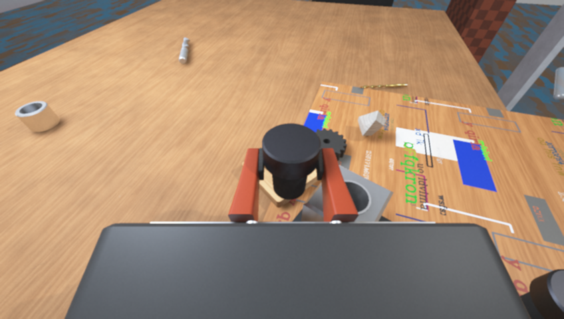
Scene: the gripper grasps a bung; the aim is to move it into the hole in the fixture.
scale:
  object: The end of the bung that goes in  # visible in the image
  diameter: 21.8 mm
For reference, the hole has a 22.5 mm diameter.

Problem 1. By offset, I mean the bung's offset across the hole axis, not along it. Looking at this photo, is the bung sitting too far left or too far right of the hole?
It's sitting too far left.
